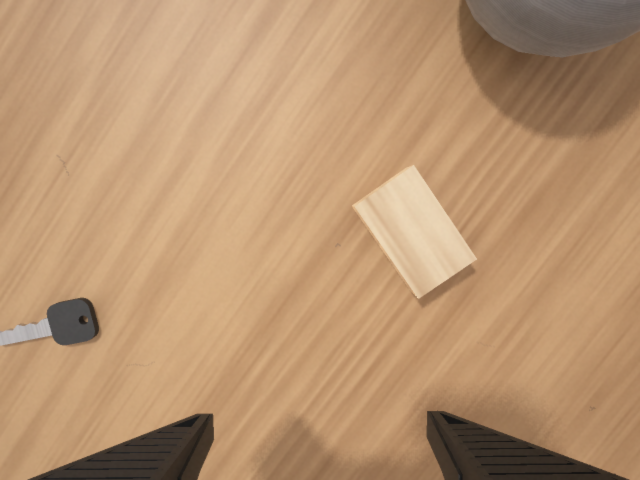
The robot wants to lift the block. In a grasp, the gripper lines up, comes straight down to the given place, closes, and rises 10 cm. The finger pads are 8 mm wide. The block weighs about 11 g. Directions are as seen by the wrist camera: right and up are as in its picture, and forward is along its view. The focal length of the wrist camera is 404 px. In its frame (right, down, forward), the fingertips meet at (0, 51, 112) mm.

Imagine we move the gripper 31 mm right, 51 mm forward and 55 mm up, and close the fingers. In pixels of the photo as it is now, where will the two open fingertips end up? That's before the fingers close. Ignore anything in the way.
(324, 232) and (470, 230)

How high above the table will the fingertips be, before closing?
7 mm

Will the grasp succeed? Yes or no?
Yes

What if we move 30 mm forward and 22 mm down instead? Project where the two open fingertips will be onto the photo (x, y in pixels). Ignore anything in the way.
(236, 450) and (404, 448)
